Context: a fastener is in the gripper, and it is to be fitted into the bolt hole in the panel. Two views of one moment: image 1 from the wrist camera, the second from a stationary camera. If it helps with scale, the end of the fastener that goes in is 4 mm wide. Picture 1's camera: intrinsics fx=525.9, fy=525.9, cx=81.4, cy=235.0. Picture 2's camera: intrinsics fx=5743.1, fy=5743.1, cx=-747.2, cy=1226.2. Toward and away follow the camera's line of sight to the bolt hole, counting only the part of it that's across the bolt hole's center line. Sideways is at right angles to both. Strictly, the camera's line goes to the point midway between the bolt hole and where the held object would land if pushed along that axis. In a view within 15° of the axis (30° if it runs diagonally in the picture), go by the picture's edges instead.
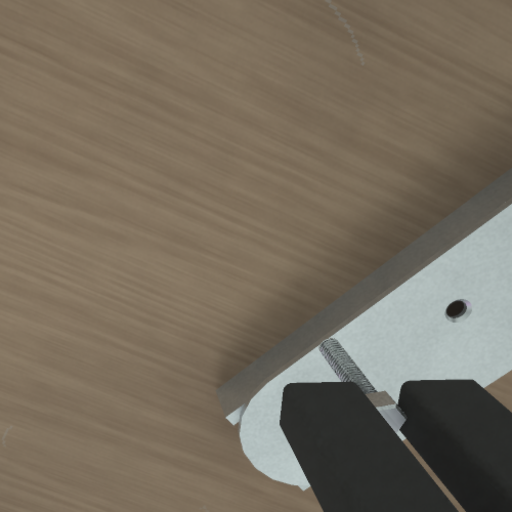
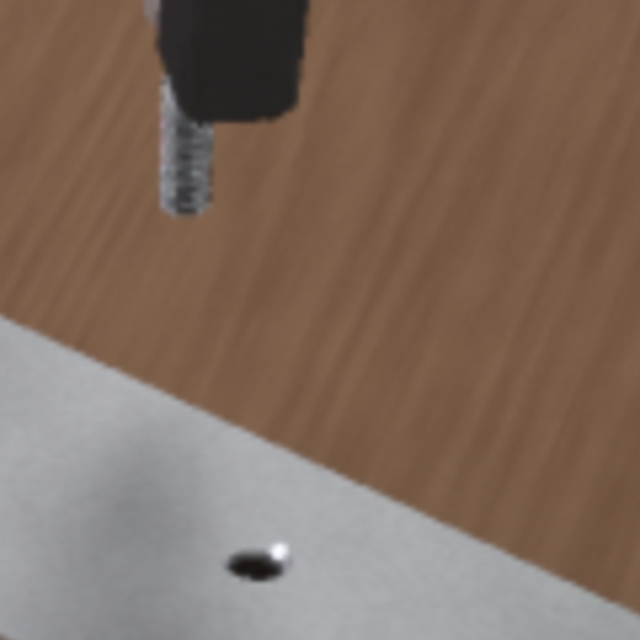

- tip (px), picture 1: (328,346)
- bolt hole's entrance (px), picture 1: (458,310)
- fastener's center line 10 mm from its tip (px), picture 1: (353,380)
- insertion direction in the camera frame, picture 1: [0.01, -0.33, 0.94]
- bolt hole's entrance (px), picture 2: (256,559)
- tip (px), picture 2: (185,204)
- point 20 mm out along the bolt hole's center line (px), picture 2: (282,336)
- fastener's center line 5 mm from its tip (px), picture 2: (187,149)
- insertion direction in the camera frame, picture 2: [0.02, 0.74, 0.67]
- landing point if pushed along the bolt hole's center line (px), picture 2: (172,330)
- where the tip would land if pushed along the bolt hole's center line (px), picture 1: (305,316)
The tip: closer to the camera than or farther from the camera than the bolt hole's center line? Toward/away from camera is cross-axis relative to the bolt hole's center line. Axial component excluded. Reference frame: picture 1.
closer
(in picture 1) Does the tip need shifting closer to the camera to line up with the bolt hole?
no
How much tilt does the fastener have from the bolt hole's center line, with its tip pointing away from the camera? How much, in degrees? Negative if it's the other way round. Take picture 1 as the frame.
-3
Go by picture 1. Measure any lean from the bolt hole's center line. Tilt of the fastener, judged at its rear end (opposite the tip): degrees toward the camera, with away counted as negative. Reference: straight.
-3°
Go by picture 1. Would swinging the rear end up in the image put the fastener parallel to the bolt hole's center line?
yes
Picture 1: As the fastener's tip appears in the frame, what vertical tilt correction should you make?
Tip tilted down
